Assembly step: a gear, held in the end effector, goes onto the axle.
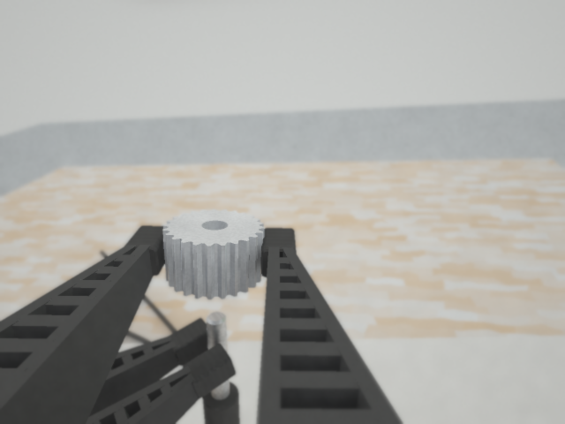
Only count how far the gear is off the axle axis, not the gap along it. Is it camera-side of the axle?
Yes.

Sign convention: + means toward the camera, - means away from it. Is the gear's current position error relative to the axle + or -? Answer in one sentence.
The error is +.

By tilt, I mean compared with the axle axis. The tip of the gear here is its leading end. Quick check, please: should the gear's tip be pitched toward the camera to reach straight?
No

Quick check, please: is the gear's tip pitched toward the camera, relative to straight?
Yes

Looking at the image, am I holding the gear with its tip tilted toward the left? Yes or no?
Yes

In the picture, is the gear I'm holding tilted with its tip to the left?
Yes

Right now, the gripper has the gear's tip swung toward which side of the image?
Left
